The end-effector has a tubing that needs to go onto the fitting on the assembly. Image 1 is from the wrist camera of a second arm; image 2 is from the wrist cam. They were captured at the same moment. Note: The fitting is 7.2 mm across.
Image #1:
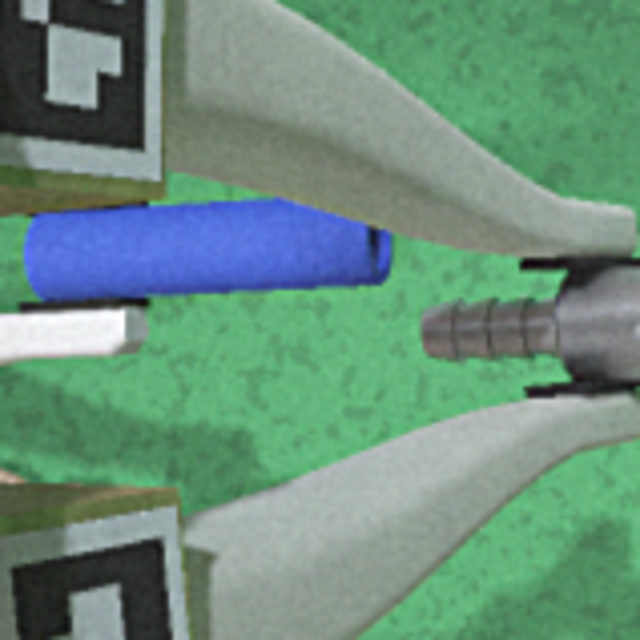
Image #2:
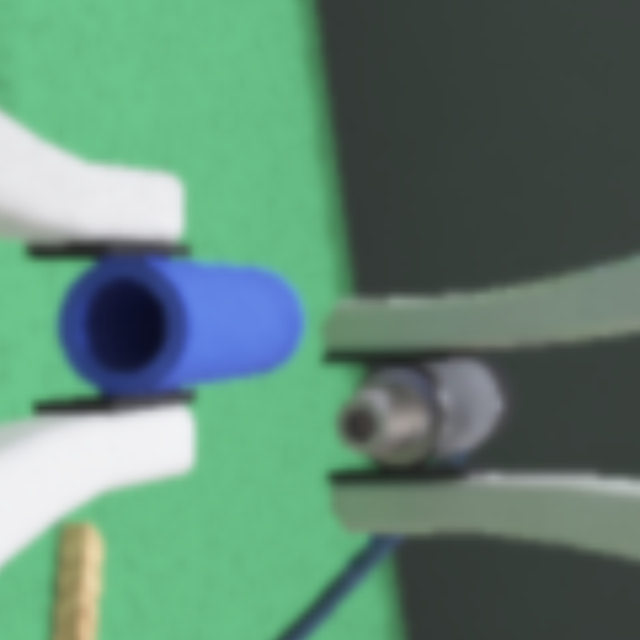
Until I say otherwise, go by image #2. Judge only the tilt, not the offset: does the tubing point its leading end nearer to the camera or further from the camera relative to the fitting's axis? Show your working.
Leading end at (250, 321)
30 mm back along its center line: (173, 324)
If it were straight, that would be at (144, 326)
The difference has a component of 28.6 px nearer to the camera
At about 10.9 px/mm, that's 28.6 / 10.9 = 2.6 mm
Its back end leans asin(2.6 / 30) = 5° that way, so its leading end points further from the camera
Final answer: Further
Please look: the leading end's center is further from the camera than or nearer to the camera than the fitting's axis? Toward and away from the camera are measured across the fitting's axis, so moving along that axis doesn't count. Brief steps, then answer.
Image #2: leading end at (250, 321), fitting at (360, 425)
Image #1: leading end at (380, 238), fitting at (429, 332)
Let g be the gap along the axis, d the offset away from image #2's camera, and s the offset downward in image #2
s ≈ -11.9 mm
In image #2 it looks 8.2 mm out along the axis: 0.26 g + 0.96 d + 0.1 s = 8.2
In image #1 it looks 5.4 mm out along the axis: 0.93 g - 0.36 d + 0.03 s = 5.4
Solving: g = 9.0 mm, d = 7.3 mm
Final answer: Further
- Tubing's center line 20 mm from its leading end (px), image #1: (225, 247)
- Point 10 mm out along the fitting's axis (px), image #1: (347, 336)
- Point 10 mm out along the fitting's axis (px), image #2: (334, 431)
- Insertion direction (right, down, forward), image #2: [0.15, 0.03, 0.99]
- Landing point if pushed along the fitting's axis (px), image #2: (277, 320)
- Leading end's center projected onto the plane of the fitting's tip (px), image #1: (451, 234)
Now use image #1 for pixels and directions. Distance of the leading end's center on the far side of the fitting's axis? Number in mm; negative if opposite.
+8.8
